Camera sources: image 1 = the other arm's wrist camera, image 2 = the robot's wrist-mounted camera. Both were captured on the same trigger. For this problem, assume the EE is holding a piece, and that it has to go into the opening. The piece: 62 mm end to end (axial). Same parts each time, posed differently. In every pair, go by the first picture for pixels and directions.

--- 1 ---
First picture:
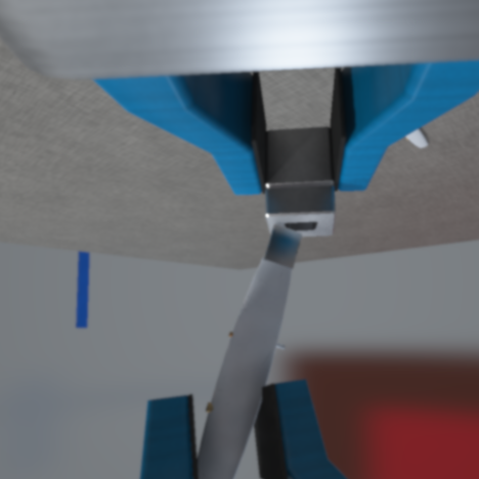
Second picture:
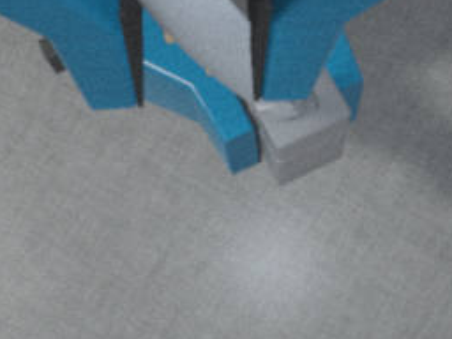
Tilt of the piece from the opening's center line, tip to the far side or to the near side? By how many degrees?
Near side, 3°

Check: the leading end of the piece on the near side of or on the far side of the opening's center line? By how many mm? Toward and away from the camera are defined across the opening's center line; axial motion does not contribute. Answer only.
0 mm

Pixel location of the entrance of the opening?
[301, 226]

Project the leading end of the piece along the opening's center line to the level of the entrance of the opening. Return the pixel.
[286, 226]

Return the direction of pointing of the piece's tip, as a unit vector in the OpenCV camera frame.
[0.27, -0.94, 0.21]

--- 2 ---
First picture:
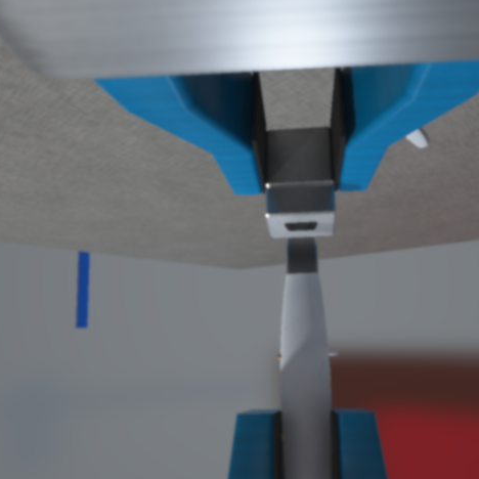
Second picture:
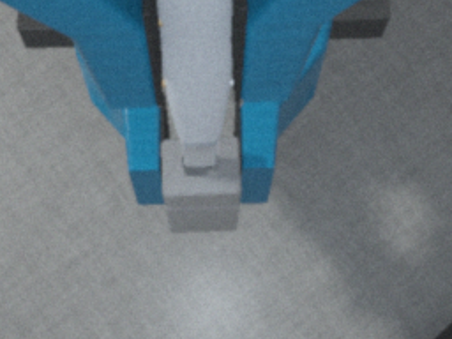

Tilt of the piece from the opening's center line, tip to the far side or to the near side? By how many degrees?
0°

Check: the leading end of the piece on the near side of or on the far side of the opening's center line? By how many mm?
0 mm

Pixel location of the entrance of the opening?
[301, 226]

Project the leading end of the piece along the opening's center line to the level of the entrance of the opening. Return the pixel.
[301, 226]

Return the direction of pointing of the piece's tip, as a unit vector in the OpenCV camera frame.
[-0.01, -0.96, 0.28]
